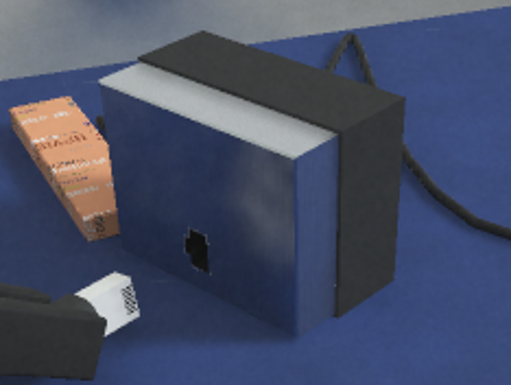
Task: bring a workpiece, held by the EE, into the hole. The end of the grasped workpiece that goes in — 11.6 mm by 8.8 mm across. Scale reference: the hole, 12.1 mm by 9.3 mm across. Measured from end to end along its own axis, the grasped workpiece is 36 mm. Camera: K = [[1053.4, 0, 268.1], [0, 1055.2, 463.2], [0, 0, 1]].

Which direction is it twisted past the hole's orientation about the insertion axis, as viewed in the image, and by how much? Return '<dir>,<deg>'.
counterclockwise,9
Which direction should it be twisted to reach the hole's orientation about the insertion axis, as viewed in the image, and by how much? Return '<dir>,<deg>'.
clockwise,9
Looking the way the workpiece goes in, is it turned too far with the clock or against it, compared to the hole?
Against it
